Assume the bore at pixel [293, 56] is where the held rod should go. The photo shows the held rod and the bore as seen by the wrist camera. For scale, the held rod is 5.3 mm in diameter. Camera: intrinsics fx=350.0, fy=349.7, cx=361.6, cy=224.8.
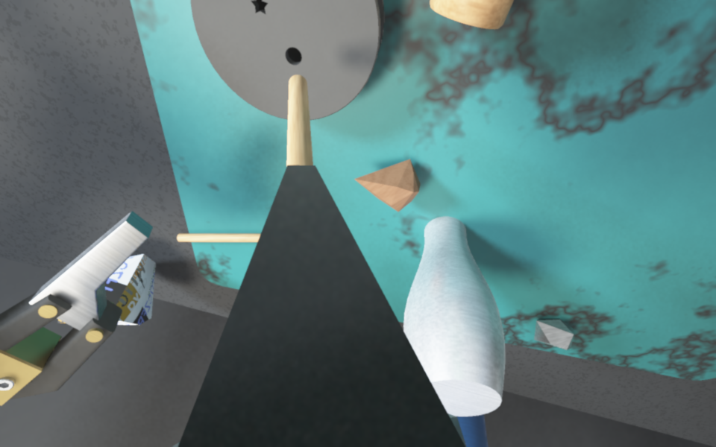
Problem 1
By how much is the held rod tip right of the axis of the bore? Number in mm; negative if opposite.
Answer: 8.5

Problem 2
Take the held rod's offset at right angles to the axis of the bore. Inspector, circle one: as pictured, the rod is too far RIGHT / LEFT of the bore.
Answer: Right

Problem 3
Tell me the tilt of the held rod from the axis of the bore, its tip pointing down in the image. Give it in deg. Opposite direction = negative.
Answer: -1.5

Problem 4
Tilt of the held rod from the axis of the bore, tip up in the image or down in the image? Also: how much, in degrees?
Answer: up, 1.5°

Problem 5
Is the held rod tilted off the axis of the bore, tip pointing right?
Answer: no

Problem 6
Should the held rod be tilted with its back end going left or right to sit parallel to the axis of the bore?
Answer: left

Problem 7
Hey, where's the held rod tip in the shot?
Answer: (298, 83)

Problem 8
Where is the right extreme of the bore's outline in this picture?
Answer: (301, 56)

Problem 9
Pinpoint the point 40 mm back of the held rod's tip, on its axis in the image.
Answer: (299, 157)

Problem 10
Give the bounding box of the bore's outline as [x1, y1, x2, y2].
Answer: [285, 47, 301, 65]

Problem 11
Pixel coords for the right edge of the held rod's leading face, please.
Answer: (307, 83)

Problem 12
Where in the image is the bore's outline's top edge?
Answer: (292, 47)

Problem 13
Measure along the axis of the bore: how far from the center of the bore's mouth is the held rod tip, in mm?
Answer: 25.5 mm

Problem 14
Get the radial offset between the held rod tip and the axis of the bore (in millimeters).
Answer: 8.5 mm
